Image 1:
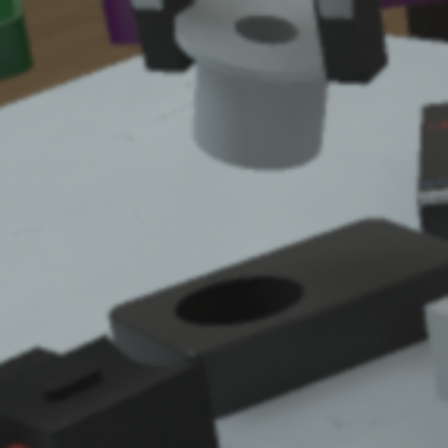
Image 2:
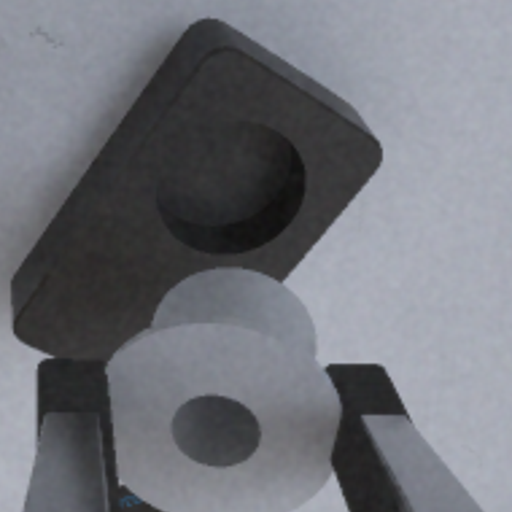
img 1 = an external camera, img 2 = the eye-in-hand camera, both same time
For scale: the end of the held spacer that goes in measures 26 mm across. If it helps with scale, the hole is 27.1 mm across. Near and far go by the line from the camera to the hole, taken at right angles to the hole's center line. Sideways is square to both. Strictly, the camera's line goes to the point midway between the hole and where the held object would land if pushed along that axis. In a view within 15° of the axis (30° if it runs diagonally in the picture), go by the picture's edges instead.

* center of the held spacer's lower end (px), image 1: (257, 138)
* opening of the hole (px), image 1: (239, 300)
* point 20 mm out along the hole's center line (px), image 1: (222, 206)
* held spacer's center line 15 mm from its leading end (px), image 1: (263, 68)
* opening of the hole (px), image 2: (232, 190)
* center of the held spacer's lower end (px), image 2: (233, 341)
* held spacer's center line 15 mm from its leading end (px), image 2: (222, 397)
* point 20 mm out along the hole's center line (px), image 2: (257, 251)
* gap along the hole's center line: 30.7 mm
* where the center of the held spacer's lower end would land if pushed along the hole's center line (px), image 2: (199, 236)
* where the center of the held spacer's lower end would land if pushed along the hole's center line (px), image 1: (282, 283)

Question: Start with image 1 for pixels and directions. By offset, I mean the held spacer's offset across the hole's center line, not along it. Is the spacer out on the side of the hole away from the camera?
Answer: Yes

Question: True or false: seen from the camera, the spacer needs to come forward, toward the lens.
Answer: True

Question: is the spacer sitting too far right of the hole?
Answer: yes

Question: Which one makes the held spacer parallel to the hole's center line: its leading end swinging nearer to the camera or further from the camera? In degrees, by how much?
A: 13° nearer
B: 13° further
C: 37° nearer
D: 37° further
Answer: A

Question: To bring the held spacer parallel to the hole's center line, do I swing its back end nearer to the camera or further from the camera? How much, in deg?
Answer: further, 13°

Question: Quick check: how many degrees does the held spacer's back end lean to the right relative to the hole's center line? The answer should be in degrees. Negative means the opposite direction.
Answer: 13

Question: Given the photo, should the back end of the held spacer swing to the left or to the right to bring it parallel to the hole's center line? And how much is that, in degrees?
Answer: left, 13°

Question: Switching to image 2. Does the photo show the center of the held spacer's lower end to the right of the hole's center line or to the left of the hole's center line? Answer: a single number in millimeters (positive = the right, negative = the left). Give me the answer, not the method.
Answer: -8.5

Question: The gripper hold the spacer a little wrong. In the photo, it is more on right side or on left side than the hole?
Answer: Left side
